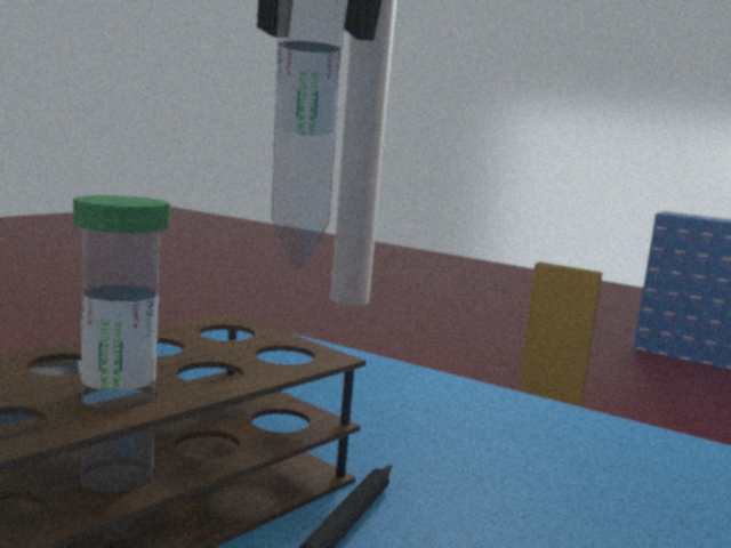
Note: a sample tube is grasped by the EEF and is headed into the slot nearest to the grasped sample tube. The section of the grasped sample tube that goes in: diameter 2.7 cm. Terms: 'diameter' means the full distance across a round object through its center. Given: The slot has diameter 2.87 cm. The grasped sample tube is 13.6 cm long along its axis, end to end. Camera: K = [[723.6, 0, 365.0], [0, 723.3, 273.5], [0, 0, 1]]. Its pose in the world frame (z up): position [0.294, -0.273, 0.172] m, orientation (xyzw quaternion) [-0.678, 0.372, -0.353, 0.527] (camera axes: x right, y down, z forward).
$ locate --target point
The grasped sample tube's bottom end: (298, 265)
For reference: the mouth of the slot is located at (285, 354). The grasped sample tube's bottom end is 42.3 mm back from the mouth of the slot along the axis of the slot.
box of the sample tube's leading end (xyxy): [291, 262, 305, 268]
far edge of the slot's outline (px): (286, 345)
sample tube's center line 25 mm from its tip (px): (300, 217)
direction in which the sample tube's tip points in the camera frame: [-0.09, 0.89, 0.44]
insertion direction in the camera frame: [-0.09, 0.98, 0.20]
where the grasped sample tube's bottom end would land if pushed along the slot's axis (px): (292, 350)
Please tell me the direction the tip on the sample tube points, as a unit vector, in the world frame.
[0.22, 0.13, -0.97]
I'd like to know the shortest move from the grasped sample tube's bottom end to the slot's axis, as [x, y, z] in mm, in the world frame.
[-7.0, -0.8, 0.0]
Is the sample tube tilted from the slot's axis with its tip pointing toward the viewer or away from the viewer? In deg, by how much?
away, 15°
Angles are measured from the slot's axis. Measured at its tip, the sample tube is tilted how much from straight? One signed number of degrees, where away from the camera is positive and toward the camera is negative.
+15°
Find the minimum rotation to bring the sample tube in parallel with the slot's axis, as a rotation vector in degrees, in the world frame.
[-7, 13, 0]
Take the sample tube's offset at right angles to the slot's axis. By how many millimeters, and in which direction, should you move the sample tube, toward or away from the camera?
6.3 mm toward the camera
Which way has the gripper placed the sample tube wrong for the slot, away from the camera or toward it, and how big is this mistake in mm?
Away from the camera, 6.3 mm.
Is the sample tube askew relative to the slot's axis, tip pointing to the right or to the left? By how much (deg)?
right, 1°
